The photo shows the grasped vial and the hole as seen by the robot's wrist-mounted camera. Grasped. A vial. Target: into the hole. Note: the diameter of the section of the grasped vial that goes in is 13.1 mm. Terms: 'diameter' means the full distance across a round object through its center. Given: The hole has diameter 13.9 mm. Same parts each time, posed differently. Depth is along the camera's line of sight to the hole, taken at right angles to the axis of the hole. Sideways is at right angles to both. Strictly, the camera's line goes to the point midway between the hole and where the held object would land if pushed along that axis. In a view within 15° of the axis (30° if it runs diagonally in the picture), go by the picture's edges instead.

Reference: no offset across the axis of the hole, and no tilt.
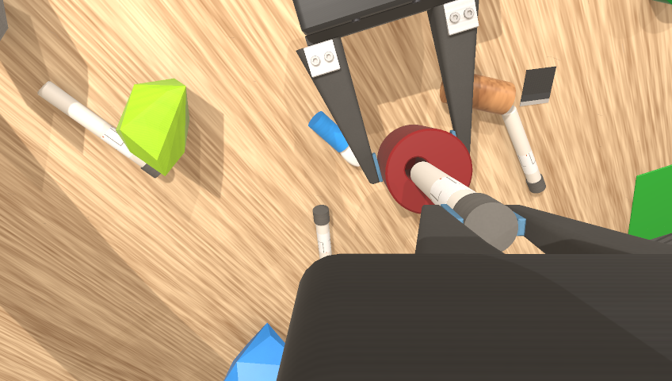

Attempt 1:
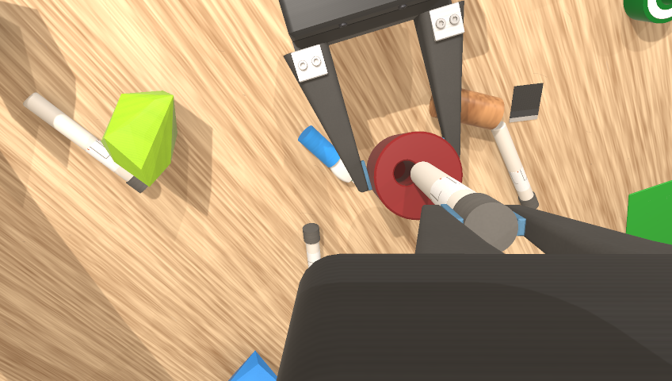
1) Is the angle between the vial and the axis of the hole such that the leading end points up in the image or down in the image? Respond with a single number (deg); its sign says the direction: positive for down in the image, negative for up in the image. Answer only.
-5
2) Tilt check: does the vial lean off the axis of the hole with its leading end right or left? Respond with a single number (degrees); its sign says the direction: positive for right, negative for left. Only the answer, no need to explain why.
1
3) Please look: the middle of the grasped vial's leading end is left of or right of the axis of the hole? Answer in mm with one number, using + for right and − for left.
6.9
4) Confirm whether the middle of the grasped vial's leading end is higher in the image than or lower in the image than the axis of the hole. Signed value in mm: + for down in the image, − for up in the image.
-0.4
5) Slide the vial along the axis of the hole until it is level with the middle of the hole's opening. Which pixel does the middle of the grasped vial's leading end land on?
(419, 172)
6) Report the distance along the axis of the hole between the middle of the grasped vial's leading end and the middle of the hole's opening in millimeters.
Hard to tell when looking along the axis: roughly 0 to 23 mm. A side view would settle it.

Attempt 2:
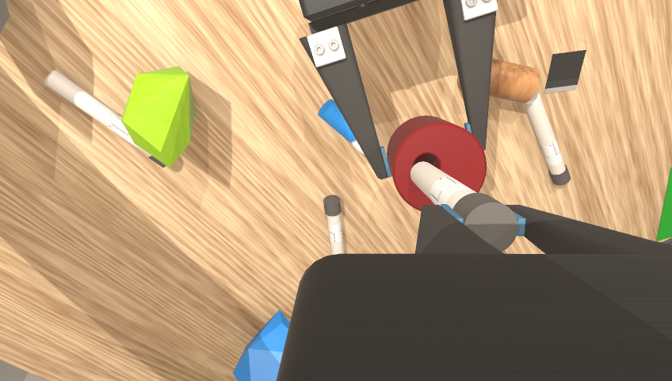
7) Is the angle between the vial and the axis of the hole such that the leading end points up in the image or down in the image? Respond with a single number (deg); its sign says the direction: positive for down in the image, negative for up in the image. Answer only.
3
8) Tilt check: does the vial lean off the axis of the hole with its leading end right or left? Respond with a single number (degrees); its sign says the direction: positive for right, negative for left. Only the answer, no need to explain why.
-3
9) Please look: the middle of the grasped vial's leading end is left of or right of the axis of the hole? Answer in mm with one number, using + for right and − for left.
-2.3
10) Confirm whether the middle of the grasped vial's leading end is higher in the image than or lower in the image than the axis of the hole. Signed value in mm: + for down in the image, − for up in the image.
3.5
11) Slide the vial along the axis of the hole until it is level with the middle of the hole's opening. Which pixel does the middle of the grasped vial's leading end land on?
(422, 173)
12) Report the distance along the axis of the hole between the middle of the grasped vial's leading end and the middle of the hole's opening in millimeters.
Hard to tell when looking along the axis: roughly 0 to 14 mm. A side view would settle it.

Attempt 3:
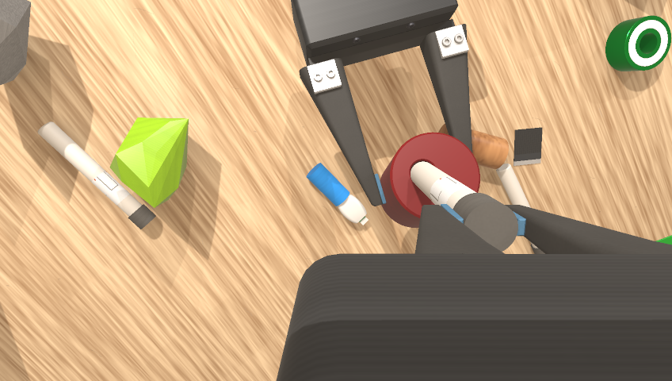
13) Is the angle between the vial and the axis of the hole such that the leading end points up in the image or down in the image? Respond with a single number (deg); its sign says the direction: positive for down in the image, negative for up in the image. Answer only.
-20
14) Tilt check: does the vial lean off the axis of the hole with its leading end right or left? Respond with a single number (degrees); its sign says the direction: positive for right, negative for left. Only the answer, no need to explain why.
1
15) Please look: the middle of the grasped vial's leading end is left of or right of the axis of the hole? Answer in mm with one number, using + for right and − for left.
-1.6
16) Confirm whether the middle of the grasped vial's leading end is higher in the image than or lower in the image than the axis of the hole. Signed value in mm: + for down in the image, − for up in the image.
1.5
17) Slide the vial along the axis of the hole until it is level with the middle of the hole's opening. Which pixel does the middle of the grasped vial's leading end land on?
(420, 175)
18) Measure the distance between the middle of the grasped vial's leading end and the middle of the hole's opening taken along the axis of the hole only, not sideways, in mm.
4.6

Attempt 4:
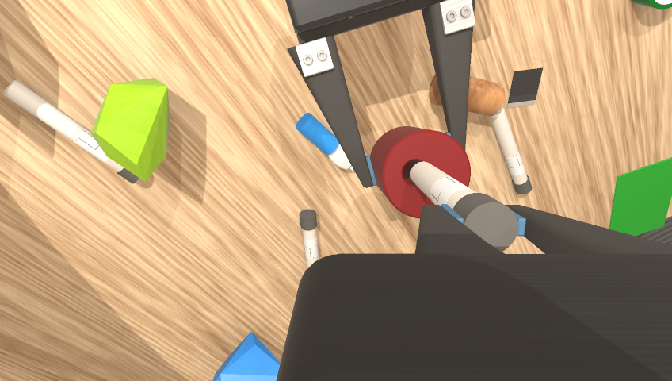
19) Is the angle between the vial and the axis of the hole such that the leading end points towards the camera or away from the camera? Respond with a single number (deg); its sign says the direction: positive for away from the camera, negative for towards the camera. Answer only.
3
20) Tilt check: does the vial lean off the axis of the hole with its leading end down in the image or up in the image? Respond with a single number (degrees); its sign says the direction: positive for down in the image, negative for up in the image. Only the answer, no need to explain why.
-2
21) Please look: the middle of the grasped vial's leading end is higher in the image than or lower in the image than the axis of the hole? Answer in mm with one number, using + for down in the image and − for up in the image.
-1.6
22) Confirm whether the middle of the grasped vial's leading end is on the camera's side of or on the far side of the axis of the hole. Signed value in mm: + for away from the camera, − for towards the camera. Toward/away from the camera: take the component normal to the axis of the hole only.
1.7
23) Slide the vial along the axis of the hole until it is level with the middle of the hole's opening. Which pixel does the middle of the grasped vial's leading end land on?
(419, 171)
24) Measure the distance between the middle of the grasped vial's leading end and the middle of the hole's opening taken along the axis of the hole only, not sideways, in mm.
6.4

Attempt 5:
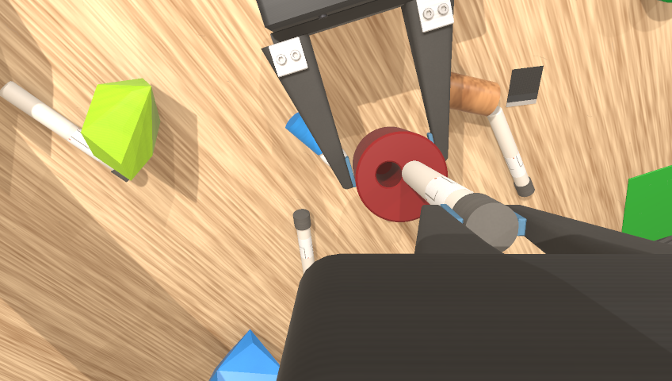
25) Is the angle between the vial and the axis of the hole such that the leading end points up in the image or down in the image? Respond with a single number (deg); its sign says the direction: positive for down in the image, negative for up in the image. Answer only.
0
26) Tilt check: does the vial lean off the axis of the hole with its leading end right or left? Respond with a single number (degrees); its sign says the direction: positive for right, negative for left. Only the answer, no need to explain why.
-3
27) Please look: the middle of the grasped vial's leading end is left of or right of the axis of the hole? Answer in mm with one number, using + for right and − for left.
12.9
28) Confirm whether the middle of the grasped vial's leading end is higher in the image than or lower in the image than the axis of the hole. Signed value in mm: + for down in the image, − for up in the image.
-1.3
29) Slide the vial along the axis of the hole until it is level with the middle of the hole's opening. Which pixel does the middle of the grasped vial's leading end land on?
(413, 172)
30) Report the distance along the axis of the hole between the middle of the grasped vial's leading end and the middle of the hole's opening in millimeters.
Hard to tell when looking along the axis: roughly 0 to 14 mm. A side view would settle it.

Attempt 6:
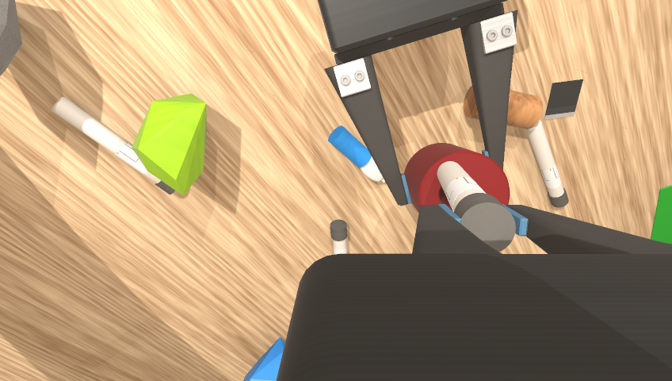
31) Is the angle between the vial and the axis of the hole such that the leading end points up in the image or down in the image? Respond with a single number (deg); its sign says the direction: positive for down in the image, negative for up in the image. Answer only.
0
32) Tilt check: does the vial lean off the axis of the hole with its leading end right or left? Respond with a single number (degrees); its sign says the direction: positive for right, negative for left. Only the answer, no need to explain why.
9
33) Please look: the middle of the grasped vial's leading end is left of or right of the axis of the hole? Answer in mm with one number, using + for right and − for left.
-2.8
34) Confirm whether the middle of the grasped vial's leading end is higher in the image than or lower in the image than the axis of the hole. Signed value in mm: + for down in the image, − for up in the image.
-11.9
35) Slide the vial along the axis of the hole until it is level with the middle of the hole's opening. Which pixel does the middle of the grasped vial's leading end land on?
(448, 172)
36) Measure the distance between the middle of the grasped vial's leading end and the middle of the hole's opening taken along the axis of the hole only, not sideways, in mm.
2.6

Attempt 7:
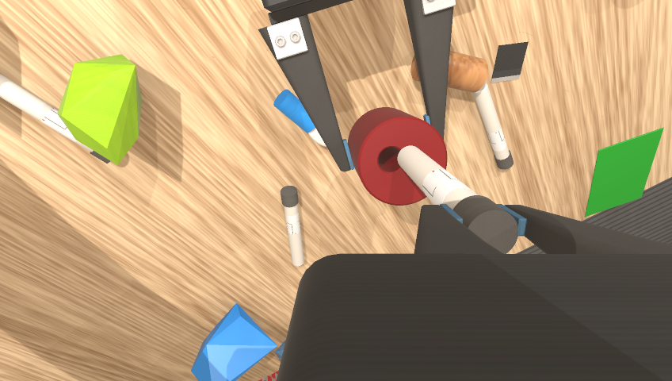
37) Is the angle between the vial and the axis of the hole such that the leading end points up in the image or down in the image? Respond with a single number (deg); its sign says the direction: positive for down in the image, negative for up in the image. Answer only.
-1
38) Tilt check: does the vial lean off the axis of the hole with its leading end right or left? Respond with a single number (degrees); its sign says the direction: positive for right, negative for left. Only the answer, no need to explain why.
0
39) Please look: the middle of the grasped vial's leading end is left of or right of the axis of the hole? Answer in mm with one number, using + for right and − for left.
8.4
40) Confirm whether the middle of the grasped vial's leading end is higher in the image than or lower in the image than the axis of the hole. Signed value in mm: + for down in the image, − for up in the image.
-2.4
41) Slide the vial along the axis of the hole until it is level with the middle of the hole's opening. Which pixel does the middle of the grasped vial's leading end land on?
(406, 155)
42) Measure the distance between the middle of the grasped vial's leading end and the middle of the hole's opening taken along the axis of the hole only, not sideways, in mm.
5.6
